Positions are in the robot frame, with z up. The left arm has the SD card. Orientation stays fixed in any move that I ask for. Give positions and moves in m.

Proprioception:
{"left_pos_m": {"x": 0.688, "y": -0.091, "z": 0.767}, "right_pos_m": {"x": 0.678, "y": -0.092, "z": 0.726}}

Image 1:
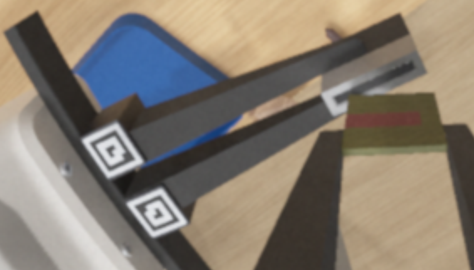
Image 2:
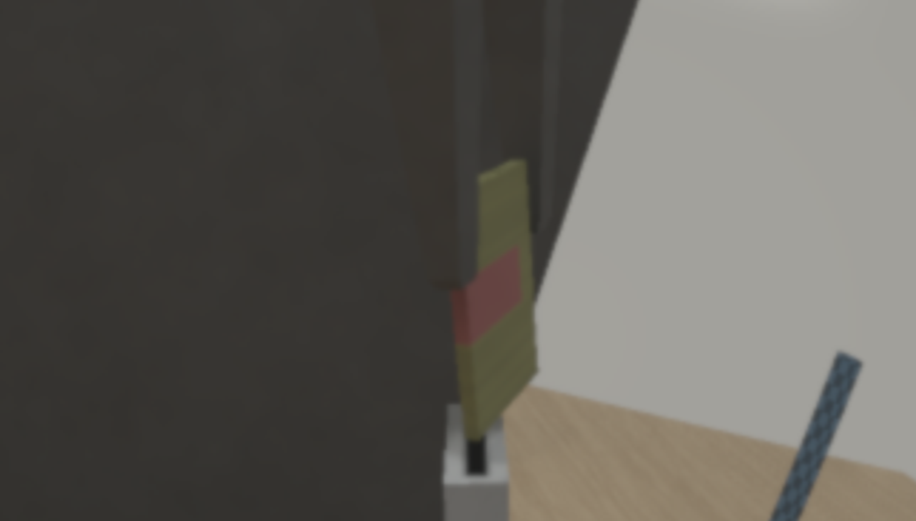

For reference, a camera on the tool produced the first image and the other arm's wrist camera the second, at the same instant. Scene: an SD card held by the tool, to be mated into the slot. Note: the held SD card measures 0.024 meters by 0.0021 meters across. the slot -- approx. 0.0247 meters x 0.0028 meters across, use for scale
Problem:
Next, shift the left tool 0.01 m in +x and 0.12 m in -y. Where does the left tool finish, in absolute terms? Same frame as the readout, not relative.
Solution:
{"x": 0.698, "y": -0.211, "z": 0.767}
